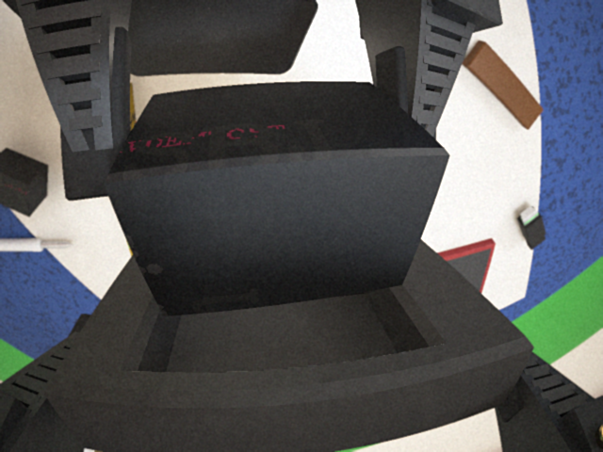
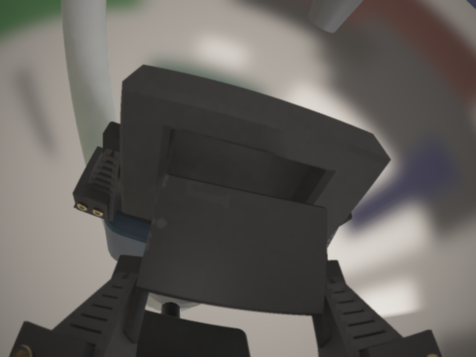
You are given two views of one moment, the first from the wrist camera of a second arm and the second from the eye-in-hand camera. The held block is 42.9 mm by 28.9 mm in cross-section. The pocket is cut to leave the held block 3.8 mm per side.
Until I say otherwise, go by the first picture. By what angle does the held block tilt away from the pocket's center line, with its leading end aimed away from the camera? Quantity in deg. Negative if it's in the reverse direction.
+21
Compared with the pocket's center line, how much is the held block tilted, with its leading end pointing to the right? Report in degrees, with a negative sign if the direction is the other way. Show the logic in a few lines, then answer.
Leading end at [275, 246]
20 mm back along its center line: [273, 160]
If it were straight, that would be at [272, 146]
The difference has a component of 0.9 px to the right
At about 5.82 px/mm, that's 0.9 / 5.82 = 0.2 mm
Its rear end leans asin(0.2 / 20) = 1° that way, so its leading end points to the left
So: -1
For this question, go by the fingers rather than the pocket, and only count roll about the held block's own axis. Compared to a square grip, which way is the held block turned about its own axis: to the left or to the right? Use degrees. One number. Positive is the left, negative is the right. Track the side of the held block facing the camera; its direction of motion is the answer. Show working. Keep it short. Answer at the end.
Across its leading end, its midline runs from [174, 257] to [372, 235]
Square in the fingers, that would run from [174, 269] to [366, 225]
So it's rolled about 9° to the left
So: +9
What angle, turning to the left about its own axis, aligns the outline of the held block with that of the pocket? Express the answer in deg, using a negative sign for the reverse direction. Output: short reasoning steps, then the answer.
Across its leading end, its midline runs from [174, 257] to [372, 235]
Matched to the pocket, that would run from [174, 252] to [374, 239]
So it's rolled about 4° to the right
So: +4
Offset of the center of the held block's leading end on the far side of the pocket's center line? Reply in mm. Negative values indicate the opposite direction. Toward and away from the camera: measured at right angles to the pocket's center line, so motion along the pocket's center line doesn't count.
+3.7
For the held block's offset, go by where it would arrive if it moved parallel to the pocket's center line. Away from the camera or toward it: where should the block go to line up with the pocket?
Toward it
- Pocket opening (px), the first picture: [278, 296]
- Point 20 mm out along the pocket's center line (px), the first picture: [274, 202]
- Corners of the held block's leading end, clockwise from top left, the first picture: [179, 213], [352, 196], [396, 285], [169, 314]
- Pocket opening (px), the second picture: [236, 195]
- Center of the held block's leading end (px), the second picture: [239, 209]
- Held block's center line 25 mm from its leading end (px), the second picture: [226, 293]
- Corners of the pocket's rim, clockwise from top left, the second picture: [169, 132], [328, 173], [283, 239], [159, 213]
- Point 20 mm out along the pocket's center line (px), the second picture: [234, 245]
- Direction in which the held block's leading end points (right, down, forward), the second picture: [0.15, -0.87, 0.48]
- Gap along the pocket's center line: 9.6 mm
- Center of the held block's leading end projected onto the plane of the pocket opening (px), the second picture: [240, 188]
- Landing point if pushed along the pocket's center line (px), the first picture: [277, 287]
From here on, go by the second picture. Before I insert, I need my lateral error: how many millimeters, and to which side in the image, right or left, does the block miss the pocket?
1.1 mm, right
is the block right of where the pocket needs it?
yes
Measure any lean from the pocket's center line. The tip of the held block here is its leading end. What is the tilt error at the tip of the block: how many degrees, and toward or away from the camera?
21° toward the camera
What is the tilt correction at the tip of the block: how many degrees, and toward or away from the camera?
21° away from the camera
